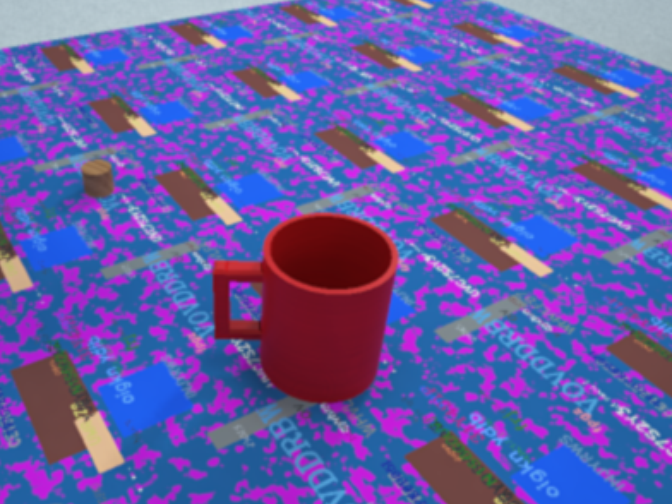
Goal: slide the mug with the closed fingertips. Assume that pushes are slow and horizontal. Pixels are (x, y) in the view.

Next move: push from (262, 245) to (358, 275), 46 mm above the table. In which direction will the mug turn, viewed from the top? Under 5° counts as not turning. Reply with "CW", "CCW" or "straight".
CW
